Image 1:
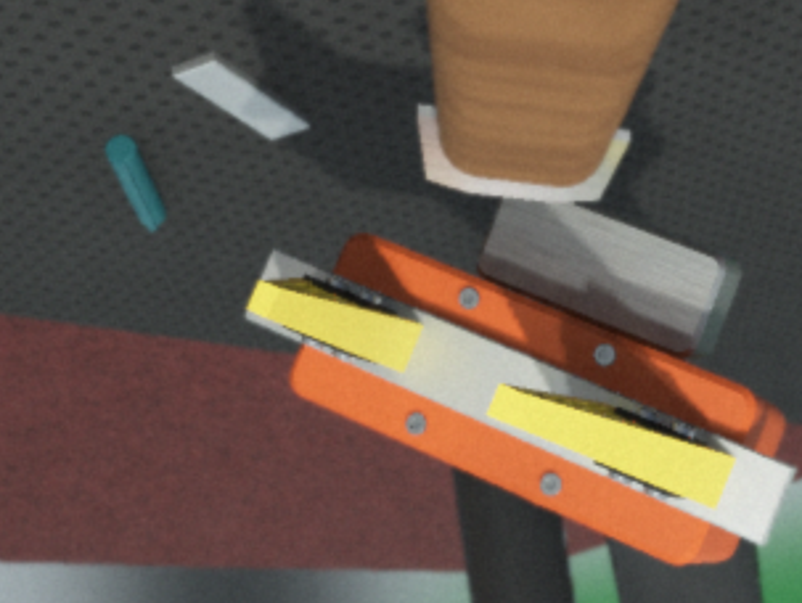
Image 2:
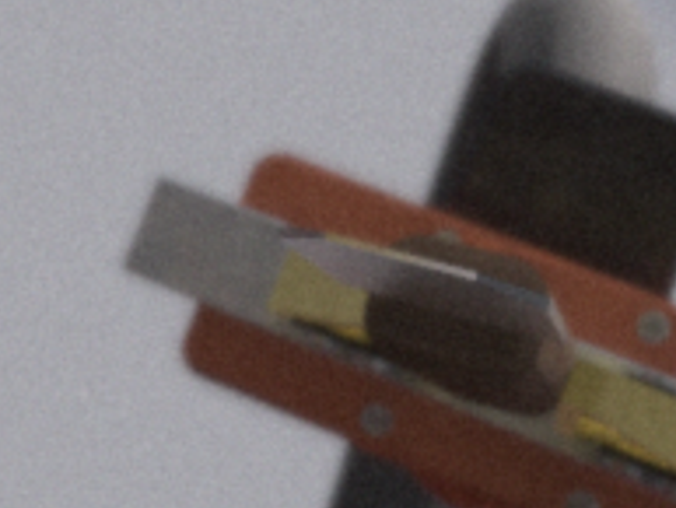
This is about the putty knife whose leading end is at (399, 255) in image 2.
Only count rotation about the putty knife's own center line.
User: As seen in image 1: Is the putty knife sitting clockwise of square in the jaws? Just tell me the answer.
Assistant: yes
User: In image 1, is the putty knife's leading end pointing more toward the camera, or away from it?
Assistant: away
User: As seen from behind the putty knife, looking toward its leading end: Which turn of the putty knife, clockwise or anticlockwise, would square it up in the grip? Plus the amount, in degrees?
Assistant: anticlockwise, 6.6 degrees
